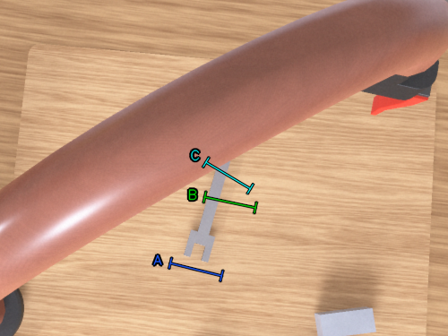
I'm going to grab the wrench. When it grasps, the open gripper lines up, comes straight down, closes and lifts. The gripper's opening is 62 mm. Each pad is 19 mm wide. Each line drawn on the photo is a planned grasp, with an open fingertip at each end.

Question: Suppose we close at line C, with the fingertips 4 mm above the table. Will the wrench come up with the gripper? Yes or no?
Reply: Yes
